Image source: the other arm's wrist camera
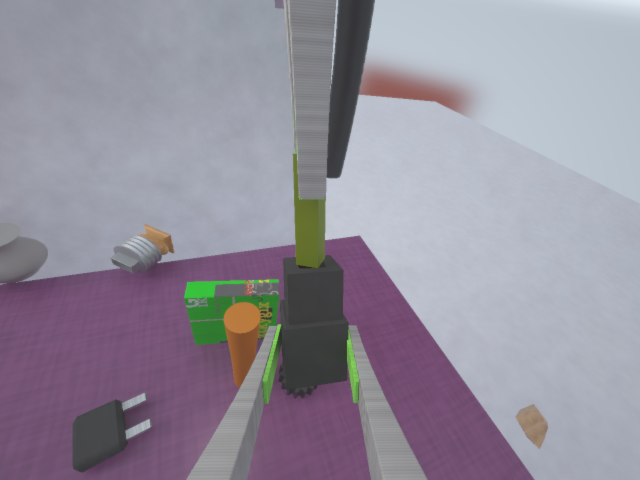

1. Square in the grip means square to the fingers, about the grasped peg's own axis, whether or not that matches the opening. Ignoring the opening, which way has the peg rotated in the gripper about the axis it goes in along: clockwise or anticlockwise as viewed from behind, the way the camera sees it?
clockwise
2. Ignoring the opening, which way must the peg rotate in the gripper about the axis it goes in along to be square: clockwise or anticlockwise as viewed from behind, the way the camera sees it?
anticlockwise
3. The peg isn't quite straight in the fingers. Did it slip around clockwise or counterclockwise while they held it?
It slipped around clockwise, 26 degrees.
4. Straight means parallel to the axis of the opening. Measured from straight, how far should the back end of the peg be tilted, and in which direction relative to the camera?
10°, away from the camera
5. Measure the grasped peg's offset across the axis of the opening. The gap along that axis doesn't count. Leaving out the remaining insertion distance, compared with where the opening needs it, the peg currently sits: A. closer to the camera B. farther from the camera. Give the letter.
A
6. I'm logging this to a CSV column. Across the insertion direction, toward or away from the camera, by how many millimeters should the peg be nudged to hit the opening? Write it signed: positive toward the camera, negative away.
-1.6
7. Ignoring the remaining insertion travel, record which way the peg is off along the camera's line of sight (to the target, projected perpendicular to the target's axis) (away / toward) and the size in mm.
Toward, 1.6 mm
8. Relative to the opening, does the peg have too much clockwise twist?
Yes.
